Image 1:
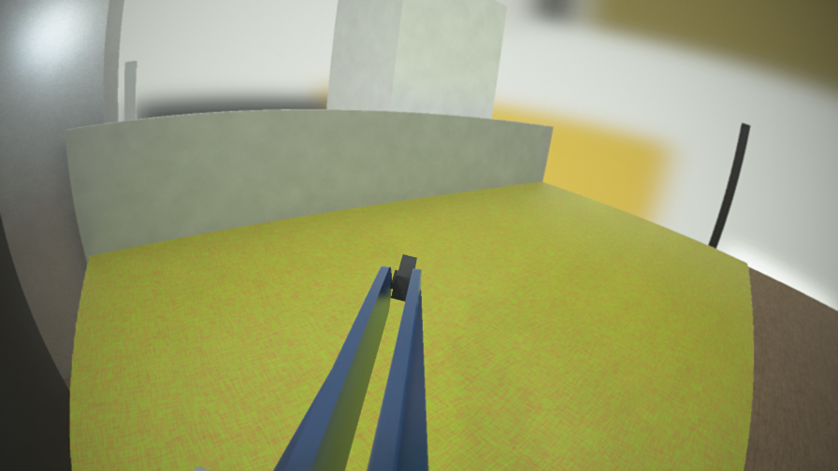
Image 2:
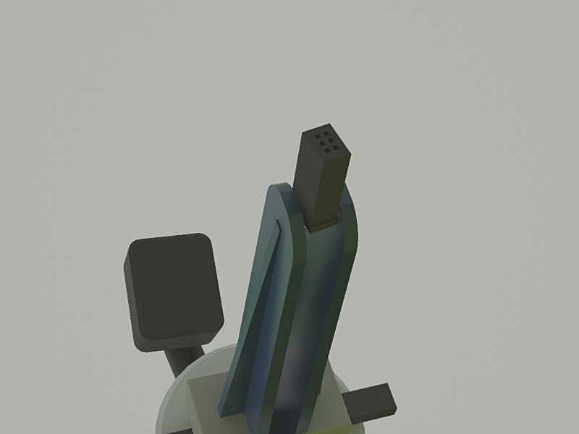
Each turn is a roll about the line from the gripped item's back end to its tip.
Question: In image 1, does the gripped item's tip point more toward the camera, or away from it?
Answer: away

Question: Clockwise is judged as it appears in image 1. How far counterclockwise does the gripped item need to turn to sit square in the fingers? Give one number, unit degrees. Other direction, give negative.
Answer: 11

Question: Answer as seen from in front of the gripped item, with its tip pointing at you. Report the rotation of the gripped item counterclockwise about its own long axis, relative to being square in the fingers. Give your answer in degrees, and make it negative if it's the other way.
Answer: 11

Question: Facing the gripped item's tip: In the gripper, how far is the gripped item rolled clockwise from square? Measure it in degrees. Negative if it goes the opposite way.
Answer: -11
